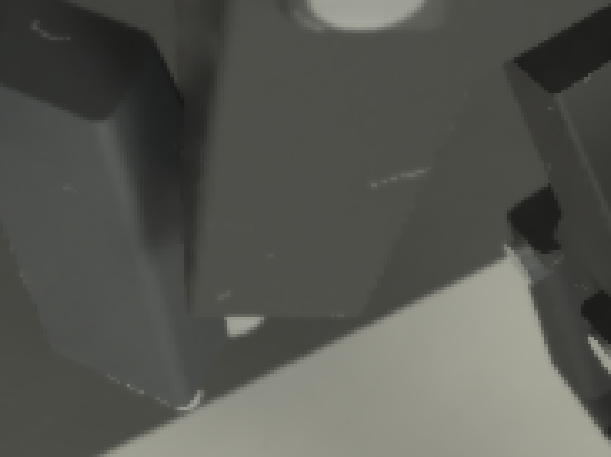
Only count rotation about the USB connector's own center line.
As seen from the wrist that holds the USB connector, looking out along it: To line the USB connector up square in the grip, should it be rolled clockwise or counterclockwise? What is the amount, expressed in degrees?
counterclockwise, 30 deg
